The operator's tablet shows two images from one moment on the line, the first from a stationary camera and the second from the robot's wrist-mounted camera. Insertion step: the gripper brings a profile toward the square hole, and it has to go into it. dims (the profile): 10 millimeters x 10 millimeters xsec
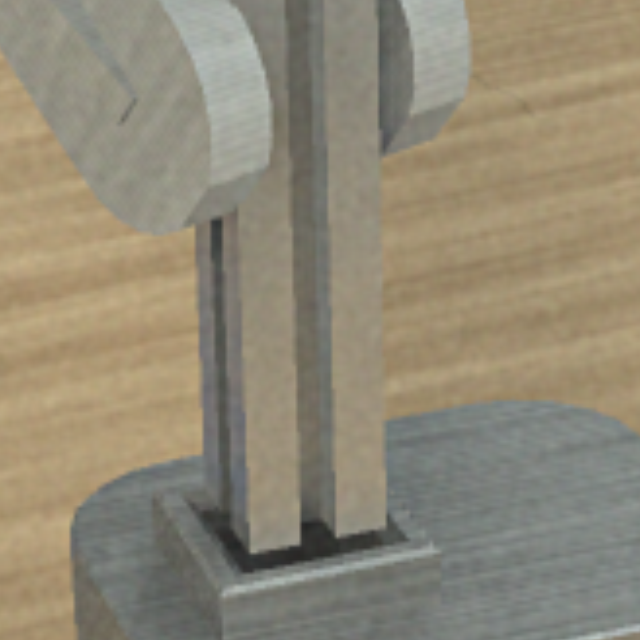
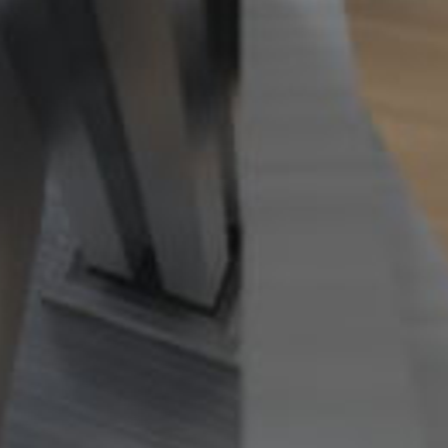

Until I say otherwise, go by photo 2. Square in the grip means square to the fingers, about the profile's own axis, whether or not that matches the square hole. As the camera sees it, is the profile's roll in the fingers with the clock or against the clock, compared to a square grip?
with the clock
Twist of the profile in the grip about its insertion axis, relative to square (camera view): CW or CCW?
CW
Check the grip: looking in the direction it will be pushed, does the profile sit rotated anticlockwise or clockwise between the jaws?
It sits rotated clockwise between the jaws.
